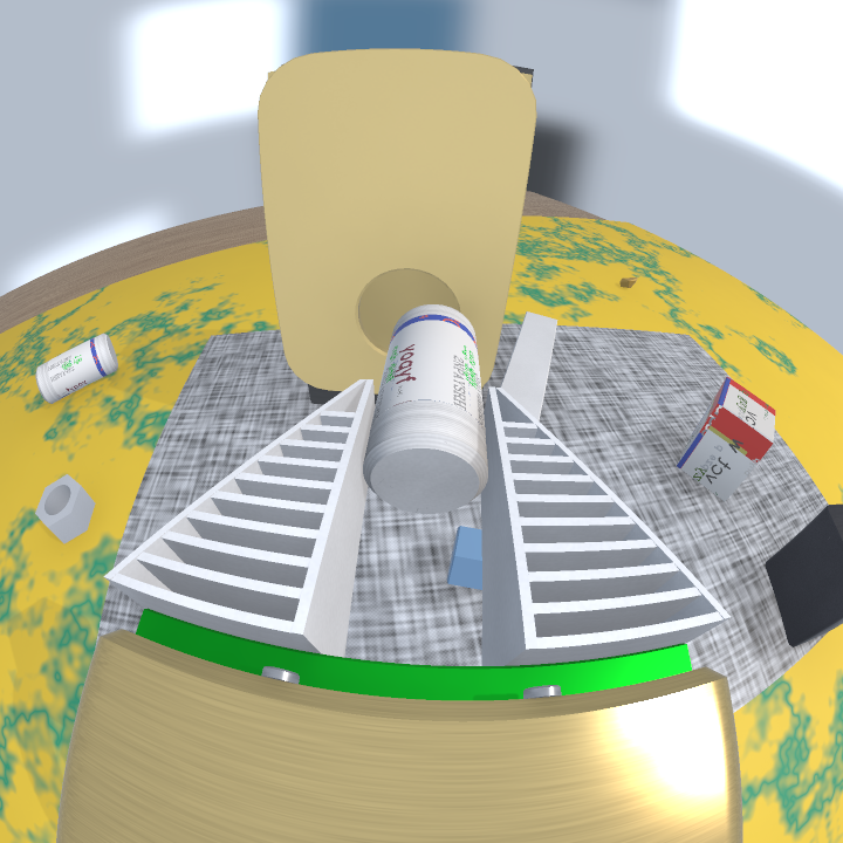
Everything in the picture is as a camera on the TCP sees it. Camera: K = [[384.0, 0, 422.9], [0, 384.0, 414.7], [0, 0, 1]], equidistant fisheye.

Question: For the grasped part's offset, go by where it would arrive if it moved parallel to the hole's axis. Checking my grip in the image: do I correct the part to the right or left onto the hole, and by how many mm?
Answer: Left, 9 mm

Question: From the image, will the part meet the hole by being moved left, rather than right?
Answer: Yes

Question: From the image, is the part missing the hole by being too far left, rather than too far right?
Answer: No

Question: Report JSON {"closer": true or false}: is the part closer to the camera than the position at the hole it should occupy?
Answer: {"closer": false}

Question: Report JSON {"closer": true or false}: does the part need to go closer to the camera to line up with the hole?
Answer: {"closer": true}
